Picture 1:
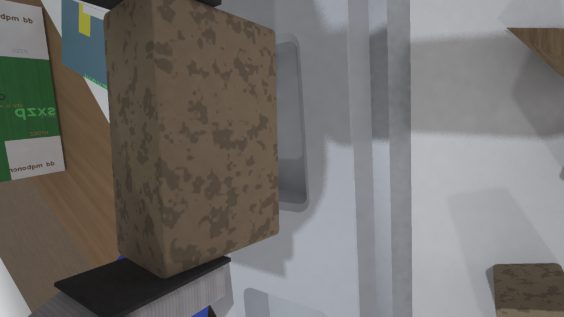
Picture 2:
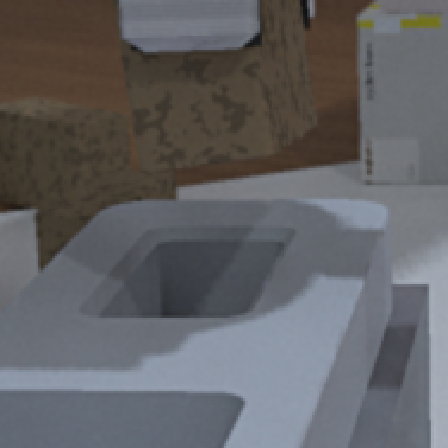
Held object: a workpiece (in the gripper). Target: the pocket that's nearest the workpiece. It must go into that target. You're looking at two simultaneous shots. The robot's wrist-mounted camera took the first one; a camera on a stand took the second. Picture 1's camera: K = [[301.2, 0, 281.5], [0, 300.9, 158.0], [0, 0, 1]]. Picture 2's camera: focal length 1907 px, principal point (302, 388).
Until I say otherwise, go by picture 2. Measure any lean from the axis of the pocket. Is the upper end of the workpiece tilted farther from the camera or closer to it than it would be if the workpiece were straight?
farther
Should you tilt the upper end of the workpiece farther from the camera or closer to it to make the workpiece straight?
closer
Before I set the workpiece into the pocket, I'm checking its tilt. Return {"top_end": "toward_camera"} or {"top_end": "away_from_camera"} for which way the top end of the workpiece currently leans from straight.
{"top_end": "away_from_camera"}
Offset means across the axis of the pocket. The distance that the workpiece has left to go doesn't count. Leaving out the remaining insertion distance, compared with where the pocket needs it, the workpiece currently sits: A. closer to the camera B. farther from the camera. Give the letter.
A
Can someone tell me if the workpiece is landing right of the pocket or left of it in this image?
It's landing right of it.
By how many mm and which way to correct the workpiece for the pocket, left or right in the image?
7.0 mm left
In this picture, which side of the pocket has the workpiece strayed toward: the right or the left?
It has strayed toward the right.
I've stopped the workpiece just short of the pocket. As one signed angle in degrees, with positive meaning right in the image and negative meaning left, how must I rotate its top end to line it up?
6°
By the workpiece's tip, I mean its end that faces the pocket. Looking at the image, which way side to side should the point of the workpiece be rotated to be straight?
Left
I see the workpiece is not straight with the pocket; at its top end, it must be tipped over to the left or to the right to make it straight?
It must be tipped to the right.
